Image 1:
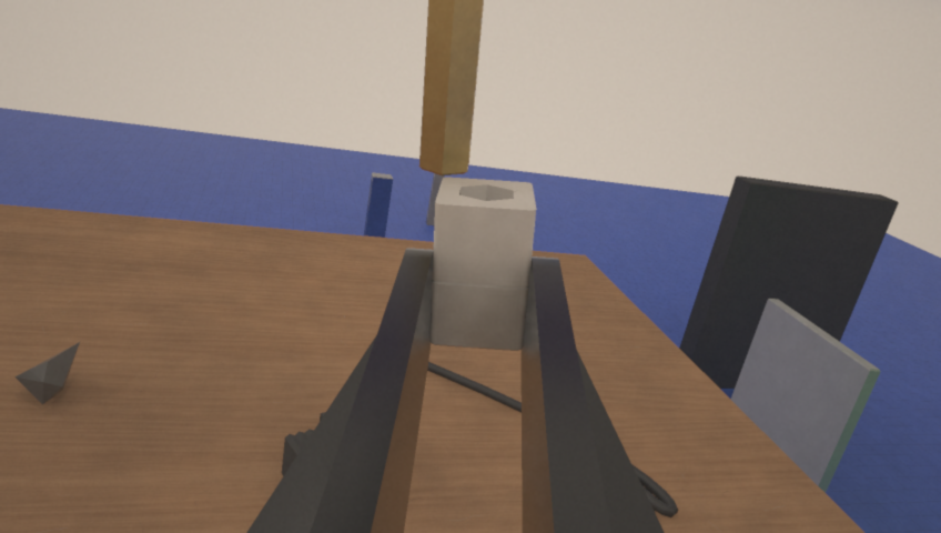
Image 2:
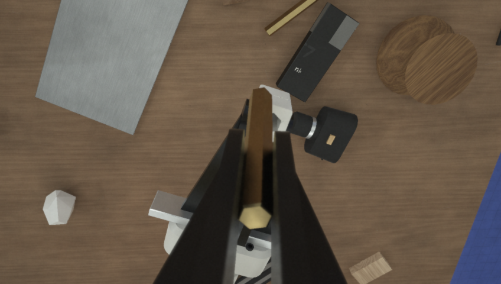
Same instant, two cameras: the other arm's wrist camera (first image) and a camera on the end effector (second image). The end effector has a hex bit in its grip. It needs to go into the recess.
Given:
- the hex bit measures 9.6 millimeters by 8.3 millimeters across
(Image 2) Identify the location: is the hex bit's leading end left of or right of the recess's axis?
Left

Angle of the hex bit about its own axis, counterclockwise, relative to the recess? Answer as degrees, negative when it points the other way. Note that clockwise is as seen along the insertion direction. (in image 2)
-1

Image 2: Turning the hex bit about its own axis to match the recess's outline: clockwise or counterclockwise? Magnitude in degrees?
1° counterclockwise

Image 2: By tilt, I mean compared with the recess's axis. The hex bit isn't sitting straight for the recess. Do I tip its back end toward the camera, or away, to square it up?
Toward

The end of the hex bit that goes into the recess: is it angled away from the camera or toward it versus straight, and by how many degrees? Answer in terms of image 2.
Toward the camera, 6°

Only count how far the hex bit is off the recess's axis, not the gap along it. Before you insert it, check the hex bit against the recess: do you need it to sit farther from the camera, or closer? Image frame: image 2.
Farther

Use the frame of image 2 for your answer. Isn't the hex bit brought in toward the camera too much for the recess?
Yes
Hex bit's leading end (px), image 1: x=444, y=167
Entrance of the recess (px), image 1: x=486, y=192
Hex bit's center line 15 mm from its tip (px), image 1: x=450, y=81
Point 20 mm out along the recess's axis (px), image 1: x=495, y=63
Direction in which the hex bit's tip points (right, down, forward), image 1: [-0.09, 0.88, 0.46]
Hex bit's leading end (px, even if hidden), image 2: x=260, y=96
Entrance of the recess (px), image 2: x=270, y=122
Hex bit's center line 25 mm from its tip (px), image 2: x=259, y=126
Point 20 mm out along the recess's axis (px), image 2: x=270, y=143
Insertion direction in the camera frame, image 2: [0.05, -0.44, 0.90]
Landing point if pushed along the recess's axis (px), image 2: x=260, y=95
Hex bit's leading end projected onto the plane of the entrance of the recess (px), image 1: x=444, y=173
